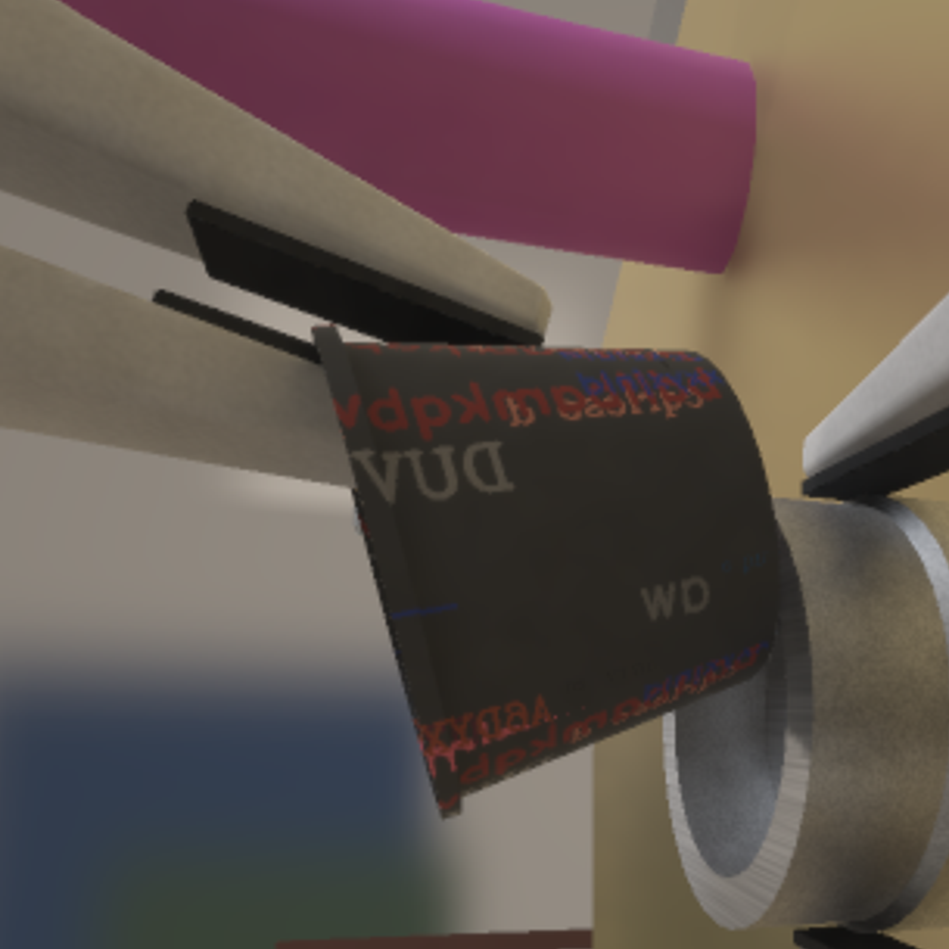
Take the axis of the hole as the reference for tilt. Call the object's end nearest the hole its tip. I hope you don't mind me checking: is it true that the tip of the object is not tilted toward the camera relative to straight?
Yes
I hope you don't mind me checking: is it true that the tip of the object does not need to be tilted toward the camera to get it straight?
No
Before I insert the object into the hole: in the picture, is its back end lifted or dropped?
Dropped
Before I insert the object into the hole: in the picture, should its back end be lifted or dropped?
Lifted
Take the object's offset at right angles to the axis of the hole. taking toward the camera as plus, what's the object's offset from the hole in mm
+4.8 mm
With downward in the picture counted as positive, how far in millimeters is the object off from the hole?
-21.7 mm
